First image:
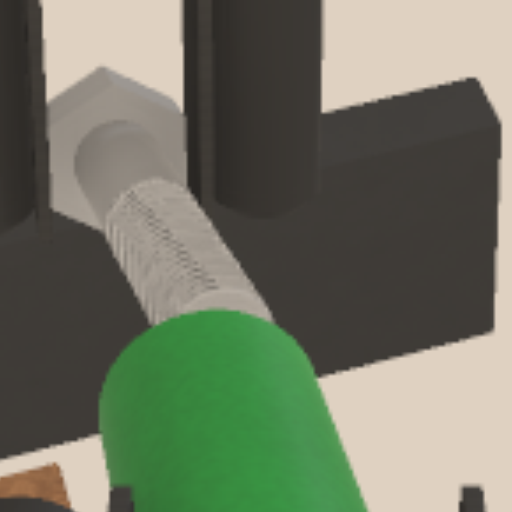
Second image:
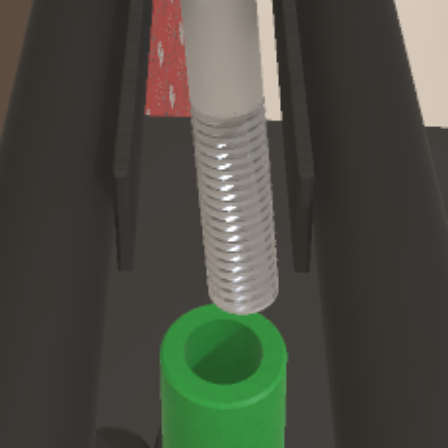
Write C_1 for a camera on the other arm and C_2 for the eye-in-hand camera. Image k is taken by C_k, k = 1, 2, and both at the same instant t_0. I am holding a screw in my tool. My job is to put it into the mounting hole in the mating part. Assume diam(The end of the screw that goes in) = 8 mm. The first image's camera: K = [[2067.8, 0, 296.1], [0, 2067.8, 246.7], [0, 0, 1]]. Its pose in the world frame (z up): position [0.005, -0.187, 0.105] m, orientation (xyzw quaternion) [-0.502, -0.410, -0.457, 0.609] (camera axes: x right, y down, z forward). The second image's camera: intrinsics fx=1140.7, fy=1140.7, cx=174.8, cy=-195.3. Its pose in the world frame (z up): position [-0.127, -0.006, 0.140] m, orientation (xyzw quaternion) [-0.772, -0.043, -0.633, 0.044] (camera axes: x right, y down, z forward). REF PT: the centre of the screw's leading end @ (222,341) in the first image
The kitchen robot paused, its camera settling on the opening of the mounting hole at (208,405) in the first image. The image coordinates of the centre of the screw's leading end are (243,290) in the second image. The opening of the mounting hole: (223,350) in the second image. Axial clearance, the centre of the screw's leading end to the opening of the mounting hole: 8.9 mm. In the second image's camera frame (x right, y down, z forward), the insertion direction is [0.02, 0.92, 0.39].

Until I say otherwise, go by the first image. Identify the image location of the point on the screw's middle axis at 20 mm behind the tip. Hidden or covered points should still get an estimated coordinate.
(166,245)
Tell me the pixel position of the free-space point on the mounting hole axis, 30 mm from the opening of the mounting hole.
(154,217)
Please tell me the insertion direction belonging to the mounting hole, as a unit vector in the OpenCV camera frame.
[0.18, 0.42, -0.89]
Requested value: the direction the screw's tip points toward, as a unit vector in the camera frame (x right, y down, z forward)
[0.25, 0.33, -0.91]
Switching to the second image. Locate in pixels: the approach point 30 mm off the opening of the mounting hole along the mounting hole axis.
(223,138)
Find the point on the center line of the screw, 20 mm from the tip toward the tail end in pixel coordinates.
(230,135)
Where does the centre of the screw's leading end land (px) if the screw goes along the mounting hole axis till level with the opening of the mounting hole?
(243,350)
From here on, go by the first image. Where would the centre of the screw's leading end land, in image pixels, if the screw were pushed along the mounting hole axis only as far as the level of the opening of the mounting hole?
(242,404)
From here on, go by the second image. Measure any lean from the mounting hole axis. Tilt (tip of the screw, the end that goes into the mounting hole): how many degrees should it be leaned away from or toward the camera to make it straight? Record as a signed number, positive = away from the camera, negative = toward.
5°
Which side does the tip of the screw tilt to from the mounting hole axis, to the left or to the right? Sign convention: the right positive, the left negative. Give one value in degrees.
5
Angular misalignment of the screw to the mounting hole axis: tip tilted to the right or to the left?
Right
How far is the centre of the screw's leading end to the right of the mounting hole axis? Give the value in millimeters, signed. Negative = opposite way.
2
